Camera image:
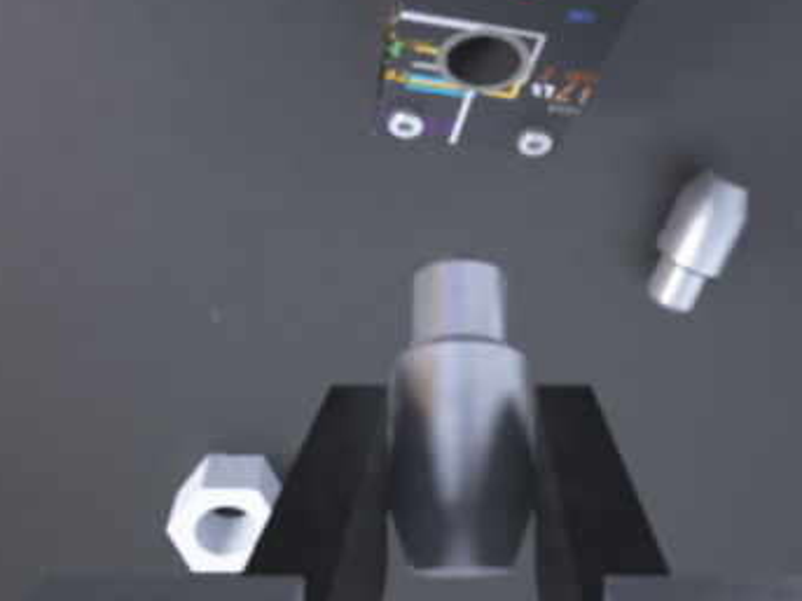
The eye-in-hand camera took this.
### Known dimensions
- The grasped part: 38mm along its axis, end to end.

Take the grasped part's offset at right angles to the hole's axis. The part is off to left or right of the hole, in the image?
Left
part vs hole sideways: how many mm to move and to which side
3.7 mm, right
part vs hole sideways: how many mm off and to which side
3.7 mm, left
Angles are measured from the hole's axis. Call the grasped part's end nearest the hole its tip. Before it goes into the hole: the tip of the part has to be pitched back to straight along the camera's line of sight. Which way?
Away from the lens
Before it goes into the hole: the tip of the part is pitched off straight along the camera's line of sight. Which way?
Toward the lens
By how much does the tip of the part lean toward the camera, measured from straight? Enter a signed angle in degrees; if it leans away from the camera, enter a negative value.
4°
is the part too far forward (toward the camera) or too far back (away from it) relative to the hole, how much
too far back, 1.5 mm
